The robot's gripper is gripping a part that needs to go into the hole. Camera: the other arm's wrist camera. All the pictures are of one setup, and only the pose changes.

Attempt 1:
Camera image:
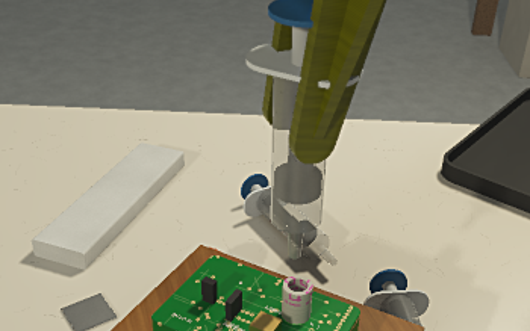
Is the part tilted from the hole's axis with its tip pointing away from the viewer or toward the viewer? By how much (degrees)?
2° away
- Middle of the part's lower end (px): (294, 254)

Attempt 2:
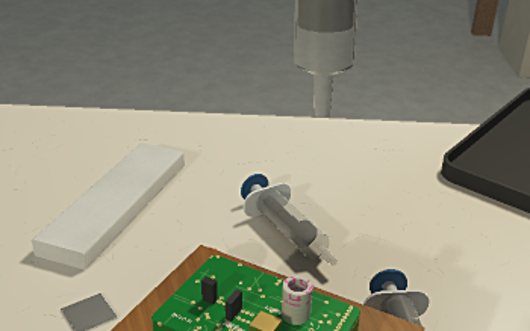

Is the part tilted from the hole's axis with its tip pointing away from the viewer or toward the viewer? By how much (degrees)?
4° toward
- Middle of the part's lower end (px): (322, 115)

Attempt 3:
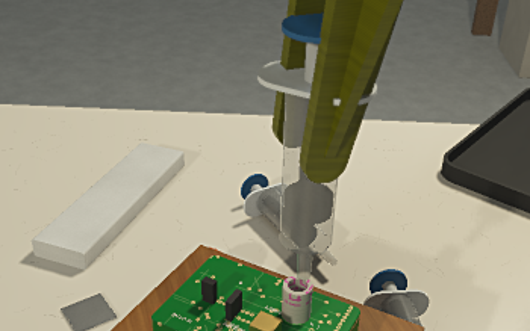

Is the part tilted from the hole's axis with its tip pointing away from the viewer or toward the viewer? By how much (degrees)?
0°
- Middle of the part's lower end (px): (303, 276)

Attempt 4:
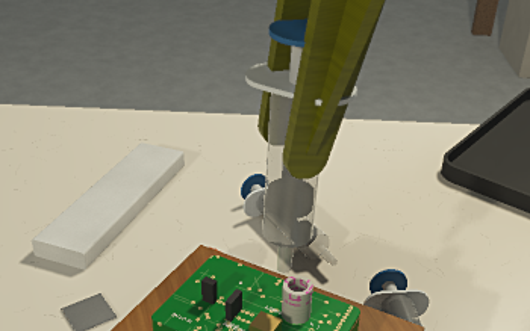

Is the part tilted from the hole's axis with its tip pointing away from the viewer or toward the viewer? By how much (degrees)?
1° toward
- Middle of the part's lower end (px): (284, 269)

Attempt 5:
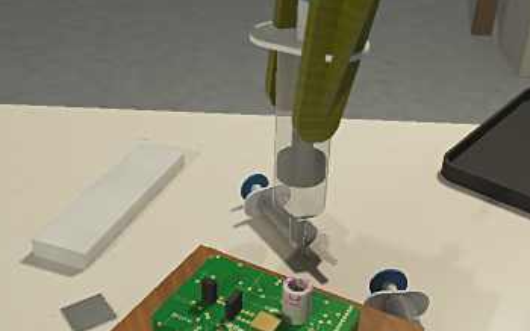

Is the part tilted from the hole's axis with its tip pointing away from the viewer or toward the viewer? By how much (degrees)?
0°
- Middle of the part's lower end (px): (296, 243)

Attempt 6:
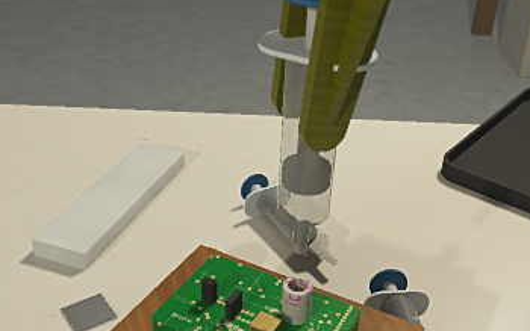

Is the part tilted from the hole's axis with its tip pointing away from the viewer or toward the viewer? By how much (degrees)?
0°
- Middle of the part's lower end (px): (299, 250)

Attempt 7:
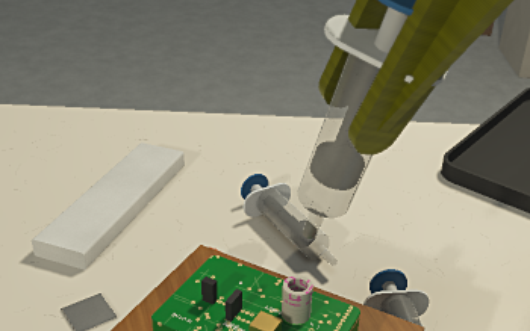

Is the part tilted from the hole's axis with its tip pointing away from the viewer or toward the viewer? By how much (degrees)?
7° away
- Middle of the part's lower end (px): (308, 233)
